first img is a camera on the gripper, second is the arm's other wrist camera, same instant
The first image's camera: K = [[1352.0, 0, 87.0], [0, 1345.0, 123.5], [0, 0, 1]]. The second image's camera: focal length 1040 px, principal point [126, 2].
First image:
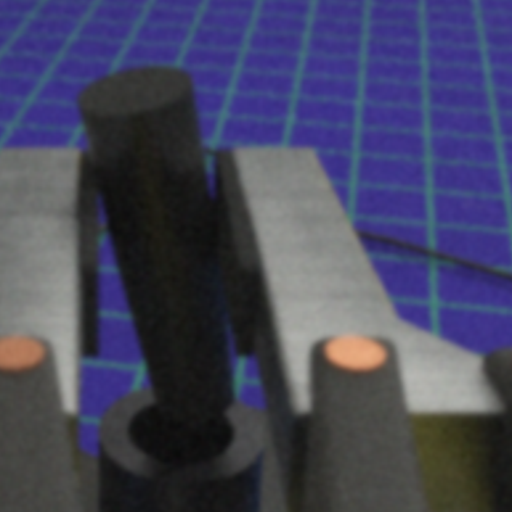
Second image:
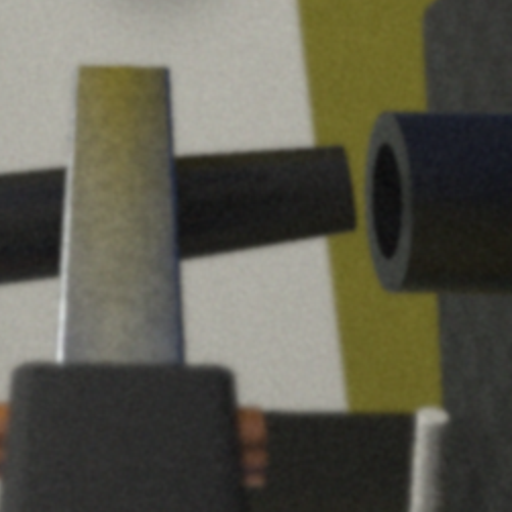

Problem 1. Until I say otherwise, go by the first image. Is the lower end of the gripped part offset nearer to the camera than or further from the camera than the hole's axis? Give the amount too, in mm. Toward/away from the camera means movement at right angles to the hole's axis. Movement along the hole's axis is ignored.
further, 0.4 mm

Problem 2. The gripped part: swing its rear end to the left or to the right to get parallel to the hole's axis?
right

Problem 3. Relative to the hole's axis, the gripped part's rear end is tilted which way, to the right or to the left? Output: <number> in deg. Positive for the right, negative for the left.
-11

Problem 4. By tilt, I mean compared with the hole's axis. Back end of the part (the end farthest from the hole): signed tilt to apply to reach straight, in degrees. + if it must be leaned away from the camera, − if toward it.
2°

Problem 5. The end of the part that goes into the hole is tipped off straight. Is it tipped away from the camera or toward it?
away
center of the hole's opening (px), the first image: [181, 430]
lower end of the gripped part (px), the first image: [196, 399]
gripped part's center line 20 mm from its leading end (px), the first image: [166, 251]
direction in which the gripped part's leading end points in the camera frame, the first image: [0.19, 0.90, 0.39]
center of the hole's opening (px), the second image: [386, 200]
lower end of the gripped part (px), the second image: [349, 187]
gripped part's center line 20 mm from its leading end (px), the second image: [166, 209]
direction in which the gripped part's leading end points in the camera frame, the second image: [0.99, -0.14, -0.10]
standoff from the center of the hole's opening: 4.2 mm
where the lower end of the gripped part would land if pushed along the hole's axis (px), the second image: [388, 188]
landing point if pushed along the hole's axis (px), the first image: [194, 429]

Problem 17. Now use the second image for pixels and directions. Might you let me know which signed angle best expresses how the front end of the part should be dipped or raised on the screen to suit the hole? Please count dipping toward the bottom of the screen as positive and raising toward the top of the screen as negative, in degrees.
+8°
